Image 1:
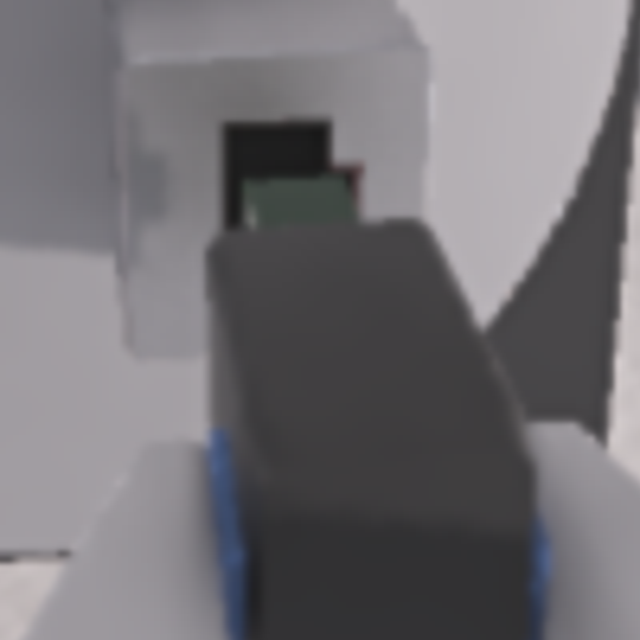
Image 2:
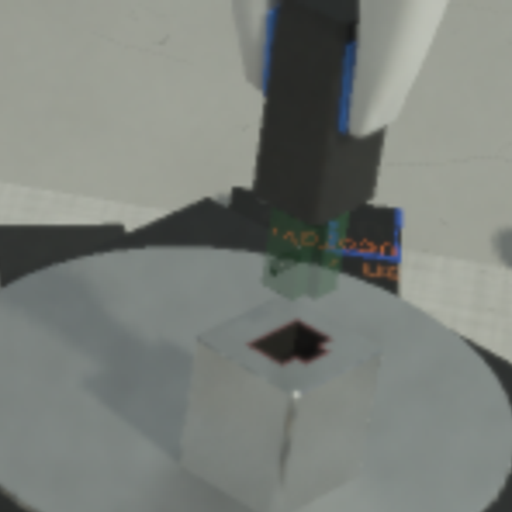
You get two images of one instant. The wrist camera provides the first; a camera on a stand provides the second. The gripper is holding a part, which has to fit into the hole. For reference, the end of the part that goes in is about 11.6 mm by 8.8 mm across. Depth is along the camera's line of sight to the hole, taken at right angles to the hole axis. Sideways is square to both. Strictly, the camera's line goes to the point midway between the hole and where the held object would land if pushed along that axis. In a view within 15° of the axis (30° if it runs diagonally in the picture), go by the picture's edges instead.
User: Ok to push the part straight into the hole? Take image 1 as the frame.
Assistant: Yes. It's lined up and straight, so slide it straight in.
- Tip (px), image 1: [294, 261]
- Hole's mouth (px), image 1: [276, 209]
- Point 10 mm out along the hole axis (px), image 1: [291, 254]
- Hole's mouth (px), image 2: [289, 342]
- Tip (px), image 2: [299, 281]
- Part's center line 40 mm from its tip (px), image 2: [335, 48]
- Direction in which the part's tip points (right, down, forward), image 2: [-0.07, 0.75, 0.66]
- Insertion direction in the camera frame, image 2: [-0.08, 0.74, 0.66]
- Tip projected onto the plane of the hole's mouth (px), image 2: [289, 342]
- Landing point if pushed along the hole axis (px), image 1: [276, 210]
